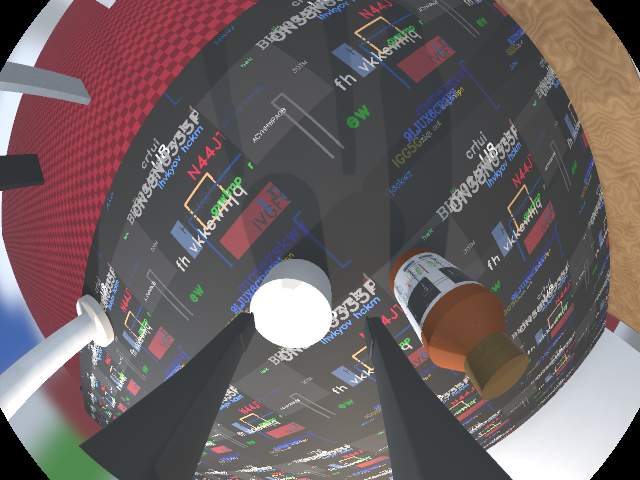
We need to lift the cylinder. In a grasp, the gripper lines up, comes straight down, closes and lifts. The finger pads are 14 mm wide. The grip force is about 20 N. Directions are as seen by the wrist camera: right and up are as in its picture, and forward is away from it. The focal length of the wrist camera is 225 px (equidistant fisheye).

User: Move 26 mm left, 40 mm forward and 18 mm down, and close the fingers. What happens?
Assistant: A finger hits the cylinder on the way in.

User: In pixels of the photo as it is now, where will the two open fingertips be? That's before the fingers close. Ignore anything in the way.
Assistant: (240, 322) and (322, 328)

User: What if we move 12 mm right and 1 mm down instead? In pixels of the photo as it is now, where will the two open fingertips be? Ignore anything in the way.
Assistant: (273, 323) and (382, 325)

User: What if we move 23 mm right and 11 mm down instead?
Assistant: (289, 337) and (396, 337)

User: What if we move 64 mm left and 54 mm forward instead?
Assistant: (207, 296) and (278, 302)

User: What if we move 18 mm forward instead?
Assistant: (261, 313) and (359, 316)
